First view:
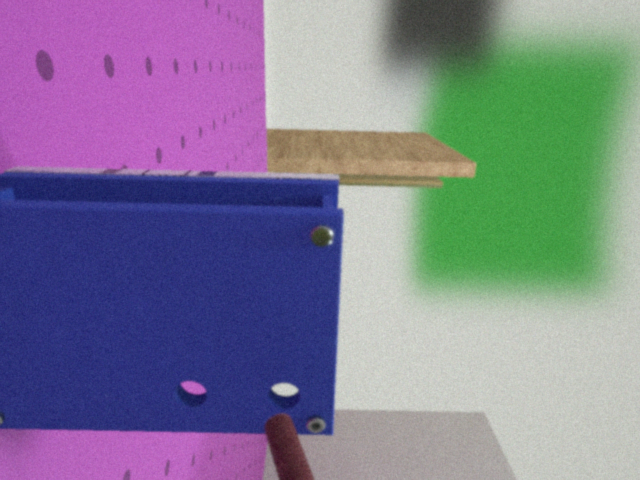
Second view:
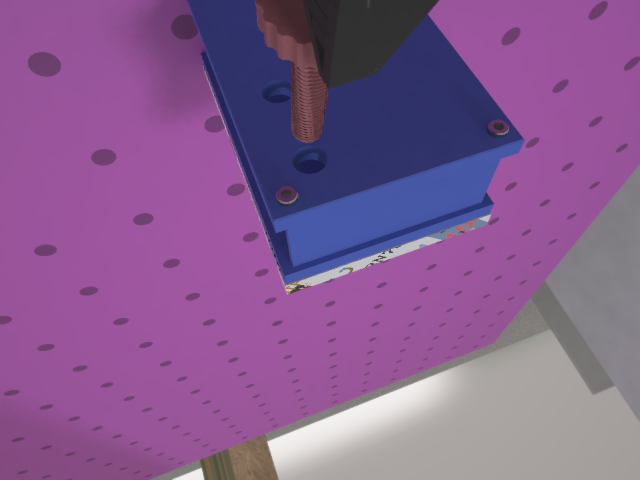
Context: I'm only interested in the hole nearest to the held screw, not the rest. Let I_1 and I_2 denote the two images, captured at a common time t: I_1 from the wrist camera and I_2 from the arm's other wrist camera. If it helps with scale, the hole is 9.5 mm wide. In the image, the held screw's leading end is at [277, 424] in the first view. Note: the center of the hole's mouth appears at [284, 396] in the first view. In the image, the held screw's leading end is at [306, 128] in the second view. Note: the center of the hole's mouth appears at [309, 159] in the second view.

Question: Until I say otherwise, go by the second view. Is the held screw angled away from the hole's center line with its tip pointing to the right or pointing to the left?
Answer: left
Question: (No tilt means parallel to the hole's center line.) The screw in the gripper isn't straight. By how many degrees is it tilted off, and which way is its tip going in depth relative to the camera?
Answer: 19°, tip away from the camera
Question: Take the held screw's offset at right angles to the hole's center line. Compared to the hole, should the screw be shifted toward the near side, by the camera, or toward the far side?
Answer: Toward the near side, 0.9 mm.
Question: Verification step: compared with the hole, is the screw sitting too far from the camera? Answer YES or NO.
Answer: YES
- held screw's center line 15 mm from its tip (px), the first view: [293, 470]
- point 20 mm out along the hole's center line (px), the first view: [278, 451]
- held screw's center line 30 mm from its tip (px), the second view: [312, 63]
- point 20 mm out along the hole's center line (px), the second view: [305, 104]
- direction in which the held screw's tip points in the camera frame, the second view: [-0.06, 0.20, 0.98]
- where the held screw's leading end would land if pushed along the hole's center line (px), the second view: [308, 157]
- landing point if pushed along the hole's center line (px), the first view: [281, 396]
